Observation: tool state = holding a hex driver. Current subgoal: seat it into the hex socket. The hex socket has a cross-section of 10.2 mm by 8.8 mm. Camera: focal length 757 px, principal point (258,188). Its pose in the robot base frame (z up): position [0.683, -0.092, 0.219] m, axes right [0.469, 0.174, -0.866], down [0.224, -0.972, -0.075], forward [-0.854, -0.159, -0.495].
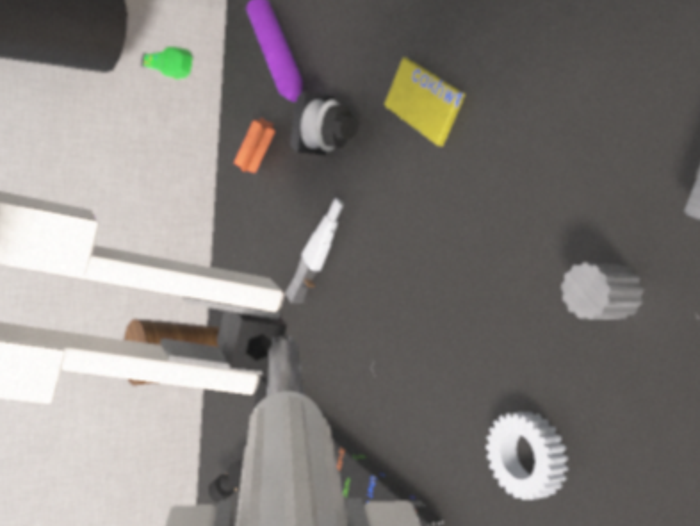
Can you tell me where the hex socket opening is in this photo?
(259,347)
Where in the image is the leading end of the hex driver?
(283,347)
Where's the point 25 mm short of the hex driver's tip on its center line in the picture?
(284,366)
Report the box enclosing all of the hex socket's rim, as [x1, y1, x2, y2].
[245, 334, 272, 360]
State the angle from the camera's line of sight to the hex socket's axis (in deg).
28
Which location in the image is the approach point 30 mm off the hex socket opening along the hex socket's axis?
(284,386)
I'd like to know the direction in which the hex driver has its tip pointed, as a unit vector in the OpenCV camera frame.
[0.02, -0.02, 1.00]
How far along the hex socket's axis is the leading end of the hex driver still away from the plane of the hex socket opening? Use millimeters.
1.5 mm
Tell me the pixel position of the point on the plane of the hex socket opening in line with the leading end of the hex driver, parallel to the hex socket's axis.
(282,346)
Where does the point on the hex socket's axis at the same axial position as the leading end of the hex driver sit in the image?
(260,349)
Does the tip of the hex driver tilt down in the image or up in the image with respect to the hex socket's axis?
down
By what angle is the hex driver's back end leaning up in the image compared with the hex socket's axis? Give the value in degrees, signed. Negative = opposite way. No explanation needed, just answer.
+11
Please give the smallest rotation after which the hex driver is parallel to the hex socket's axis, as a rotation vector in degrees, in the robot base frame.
[2, 18, -8]
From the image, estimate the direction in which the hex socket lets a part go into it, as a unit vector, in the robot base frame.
[-0.97, 0.00, -0.24]
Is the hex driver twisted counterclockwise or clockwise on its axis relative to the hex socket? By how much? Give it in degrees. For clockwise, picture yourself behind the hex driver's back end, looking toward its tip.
5° clockwise
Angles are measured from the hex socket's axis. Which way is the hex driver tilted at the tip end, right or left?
Right
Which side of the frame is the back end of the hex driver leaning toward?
Left
